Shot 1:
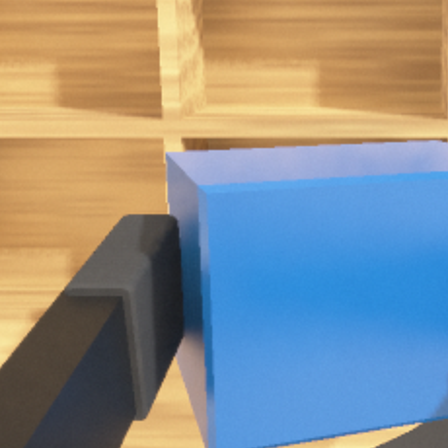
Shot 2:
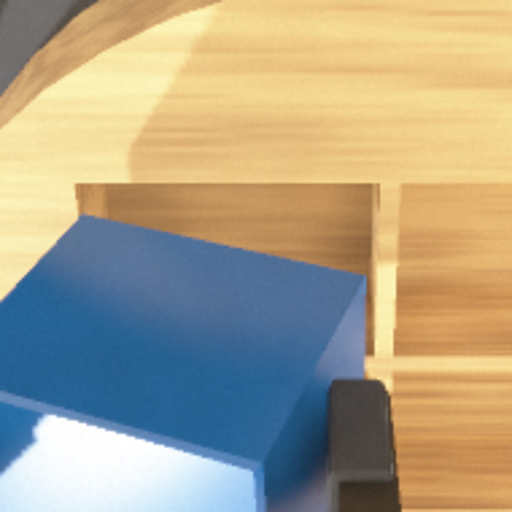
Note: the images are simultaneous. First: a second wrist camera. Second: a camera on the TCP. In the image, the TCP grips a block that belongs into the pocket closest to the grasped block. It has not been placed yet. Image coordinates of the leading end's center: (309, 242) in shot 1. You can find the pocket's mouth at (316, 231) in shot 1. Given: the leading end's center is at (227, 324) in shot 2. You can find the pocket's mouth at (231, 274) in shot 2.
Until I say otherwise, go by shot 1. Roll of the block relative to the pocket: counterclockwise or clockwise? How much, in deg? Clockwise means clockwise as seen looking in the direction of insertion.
0°
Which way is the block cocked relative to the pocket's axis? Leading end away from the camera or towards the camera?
away
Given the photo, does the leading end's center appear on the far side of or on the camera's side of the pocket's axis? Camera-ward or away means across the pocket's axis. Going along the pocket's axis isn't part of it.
camera's side
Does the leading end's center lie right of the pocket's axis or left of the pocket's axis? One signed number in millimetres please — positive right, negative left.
-0.5
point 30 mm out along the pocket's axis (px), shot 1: (300, 276)
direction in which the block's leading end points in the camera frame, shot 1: [-0.35, -0.12, 0.93]
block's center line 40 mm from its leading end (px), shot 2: (115, 492)
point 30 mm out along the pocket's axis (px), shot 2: (219, 382)
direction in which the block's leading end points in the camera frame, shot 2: [0.35, -0.56, 0.75]
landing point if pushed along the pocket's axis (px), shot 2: (232, 280)
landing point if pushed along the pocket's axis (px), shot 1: (315, 225)
